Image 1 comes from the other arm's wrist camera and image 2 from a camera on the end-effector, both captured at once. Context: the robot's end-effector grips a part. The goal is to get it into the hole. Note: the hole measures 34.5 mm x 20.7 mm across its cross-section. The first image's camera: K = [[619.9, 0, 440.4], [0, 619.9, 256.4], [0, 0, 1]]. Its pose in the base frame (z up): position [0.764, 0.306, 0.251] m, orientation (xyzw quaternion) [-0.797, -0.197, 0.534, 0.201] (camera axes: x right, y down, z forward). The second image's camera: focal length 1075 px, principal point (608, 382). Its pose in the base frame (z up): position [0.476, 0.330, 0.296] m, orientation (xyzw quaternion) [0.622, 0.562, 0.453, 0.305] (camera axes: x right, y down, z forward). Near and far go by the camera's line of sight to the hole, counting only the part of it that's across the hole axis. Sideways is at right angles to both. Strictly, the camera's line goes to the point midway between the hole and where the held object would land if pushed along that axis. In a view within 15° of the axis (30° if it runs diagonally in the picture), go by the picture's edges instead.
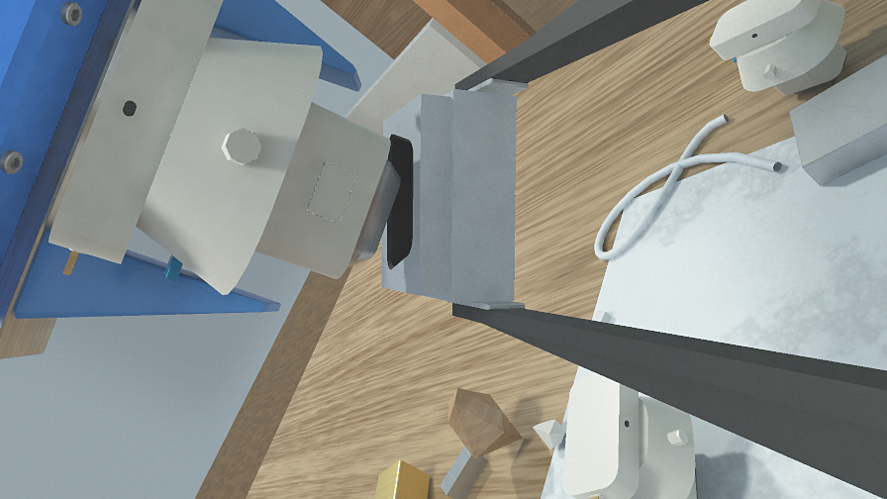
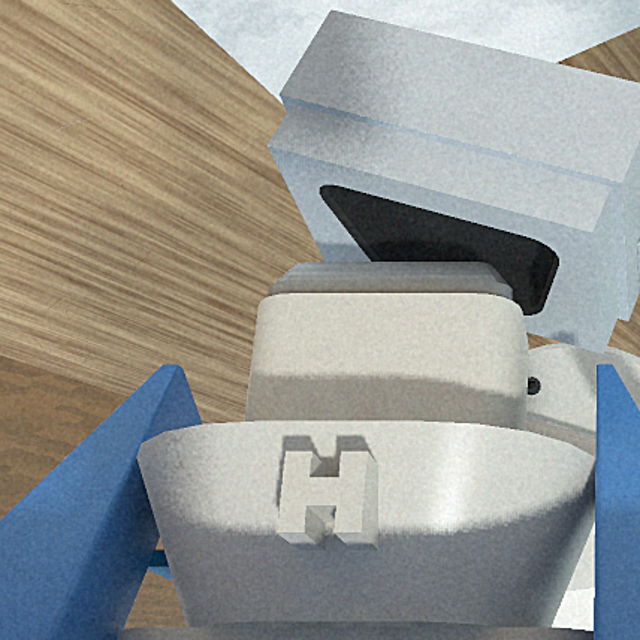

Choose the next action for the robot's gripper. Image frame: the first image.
Tilt the part's rear end 19° toward the bottom of the picture and 5° further from the camera, pivoting on its leading end. Twist it 3° anticlockwise, as seen from its rear end. Move the part 4 mm toward the top of the picture and 1 mm further from the camera. Then guide it straight in.
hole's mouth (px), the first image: (399, 200)
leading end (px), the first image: (377, 216)
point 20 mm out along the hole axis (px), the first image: (321, 196)
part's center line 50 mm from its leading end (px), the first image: (172, 134)
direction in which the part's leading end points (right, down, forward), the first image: [0.84, 0.33, 0.43]
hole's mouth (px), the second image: (446, 256)
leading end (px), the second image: (402, 287)
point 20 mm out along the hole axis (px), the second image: (389, 373)
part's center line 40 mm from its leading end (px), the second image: (381, 563)
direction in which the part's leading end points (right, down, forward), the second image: [0.00, -0.94, 0.35]
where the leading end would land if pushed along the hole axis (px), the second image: (419, 253)
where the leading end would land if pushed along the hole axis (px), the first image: (400, 217)
